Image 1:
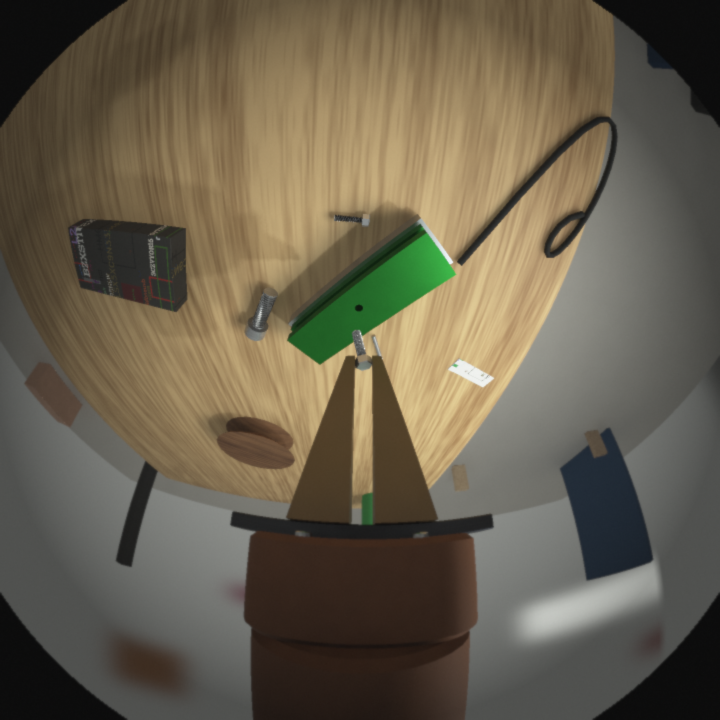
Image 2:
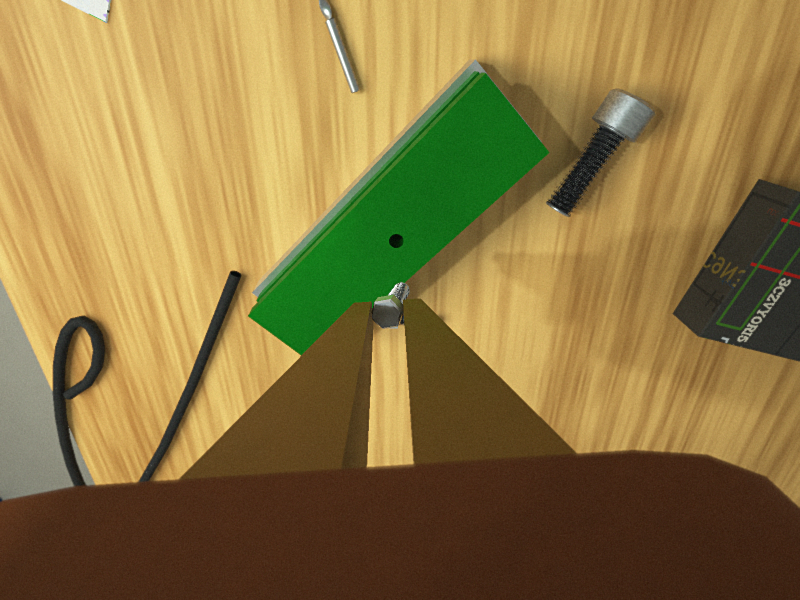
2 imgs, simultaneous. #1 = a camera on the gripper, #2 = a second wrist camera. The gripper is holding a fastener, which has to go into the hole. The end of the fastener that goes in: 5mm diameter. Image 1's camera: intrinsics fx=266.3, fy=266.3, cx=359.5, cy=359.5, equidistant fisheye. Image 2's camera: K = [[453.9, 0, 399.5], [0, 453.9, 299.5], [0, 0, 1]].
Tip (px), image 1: (356, 332)
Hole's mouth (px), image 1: (358, 308)
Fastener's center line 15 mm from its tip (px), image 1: (361, 354)
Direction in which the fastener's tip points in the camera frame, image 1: [-0.19, -0.80, 0.57]
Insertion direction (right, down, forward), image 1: [0.01, -0.70, 0.72]
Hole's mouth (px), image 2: (396, 241)
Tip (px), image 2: (402, 289)
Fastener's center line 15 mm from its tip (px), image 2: (391, 305)
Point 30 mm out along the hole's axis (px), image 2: (398, 276)
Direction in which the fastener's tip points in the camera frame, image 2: [0.19, -0.31, 0.93]
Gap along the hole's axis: 31.2 mm
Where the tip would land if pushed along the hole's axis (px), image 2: (399, 251)
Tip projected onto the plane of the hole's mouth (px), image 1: (357, 302)

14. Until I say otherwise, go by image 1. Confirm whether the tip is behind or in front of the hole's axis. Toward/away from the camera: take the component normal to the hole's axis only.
In front

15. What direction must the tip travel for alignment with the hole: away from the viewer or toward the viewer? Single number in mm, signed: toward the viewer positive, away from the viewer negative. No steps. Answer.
-4.1

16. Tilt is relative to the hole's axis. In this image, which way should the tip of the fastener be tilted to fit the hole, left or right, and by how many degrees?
Right, 12.3 degrees

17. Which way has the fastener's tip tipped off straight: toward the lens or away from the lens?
Toward the lens, by 10.0°.

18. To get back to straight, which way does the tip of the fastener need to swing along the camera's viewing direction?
Away from the camera

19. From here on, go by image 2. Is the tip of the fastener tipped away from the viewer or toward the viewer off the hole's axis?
Away

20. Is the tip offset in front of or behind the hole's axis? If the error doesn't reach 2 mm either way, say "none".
Behind

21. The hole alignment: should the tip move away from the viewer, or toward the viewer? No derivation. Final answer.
Toward
